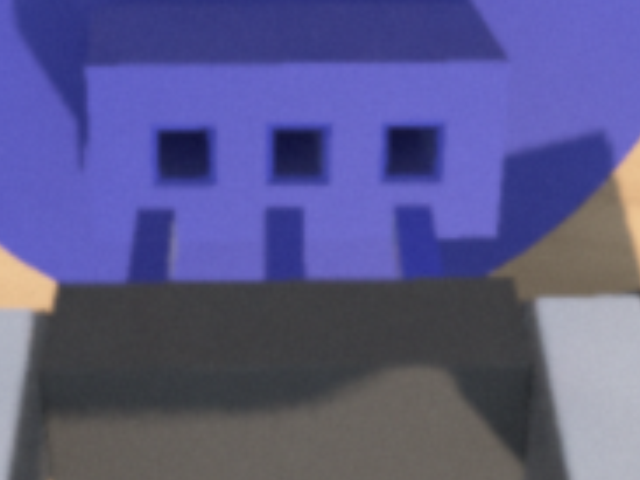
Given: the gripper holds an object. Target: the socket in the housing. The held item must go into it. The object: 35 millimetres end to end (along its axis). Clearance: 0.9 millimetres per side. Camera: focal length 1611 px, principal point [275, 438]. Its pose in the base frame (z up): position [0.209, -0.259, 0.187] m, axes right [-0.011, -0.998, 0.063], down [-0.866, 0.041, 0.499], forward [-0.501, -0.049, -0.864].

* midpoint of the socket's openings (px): [298, 154]
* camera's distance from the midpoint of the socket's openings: 17.1 cm
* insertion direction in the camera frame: [-0.06, -0.50, 0.86]
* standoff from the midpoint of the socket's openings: 19 mm
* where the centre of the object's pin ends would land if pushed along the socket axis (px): [272, 155]
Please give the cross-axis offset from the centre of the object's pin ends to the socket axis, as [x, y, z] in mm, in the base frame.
[0.0, -2.7, 0.0]
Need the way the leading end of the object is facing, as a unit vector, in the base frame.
[0.09, -0.06, -0.99]
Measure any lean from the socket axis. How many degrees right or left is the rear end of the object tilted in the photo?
4° left.
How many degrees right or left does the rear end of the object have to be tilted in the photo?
4° right.
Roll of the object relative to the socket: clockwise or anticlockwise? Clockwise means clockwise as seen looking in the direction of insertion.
anticlockwise
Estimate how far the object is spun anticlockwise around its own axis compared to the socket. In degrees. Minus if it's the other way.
2
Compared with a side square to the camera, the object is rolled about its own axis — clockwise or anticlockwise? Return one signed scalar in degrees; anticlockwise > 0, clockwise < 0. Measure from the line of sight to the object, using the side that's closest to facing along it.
0
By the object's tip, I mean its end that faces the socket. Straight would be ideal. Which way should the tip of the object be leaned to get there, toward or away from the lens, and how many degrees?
Away from the lens, 4°
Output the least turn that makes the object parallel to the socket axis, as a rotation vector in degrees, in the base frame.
[4, 5, 0]
